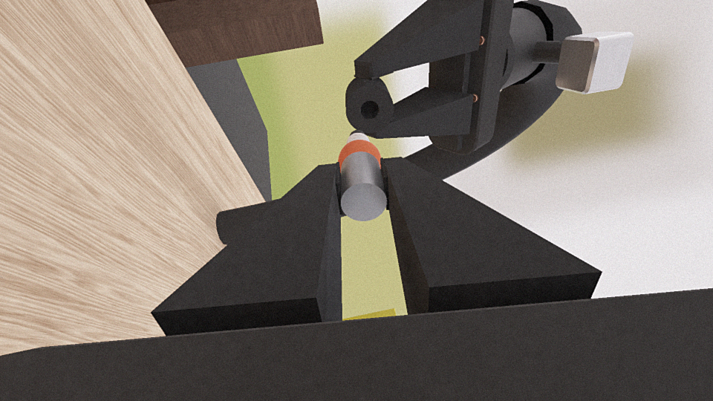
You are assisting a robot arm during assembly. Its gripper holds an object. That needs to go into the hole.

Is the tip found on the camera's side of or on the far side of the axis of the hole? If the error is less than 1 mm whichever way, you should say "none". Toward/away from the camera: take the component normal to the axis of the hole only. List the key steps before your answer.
Tip at [357, 137], hole at [369, 110]
Gap along the axis ≈ 10.1 mm
Pushed straight in, it lands at [356, 129]
Its miss has a component of 16.8 px away from the camera
Scale that way ≈ 1.95 px/mm
Offset = 16.8 / 1.95 = 8.6 mm
Answer: far side

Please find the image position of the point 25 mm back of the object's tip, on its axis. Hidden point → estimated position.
[359, 160]

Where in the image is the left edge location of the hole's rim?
[360, 111]

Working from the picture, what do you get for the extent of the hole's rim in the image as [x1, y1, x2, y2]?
[360, 101, 378, 119]

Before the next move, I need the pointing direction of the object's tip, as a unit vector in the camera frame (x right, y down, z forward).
[-0.03, -0.56, 0.83]

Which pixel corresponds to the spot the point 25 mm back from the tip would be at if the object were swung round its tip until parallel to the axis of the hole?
[359, 160]
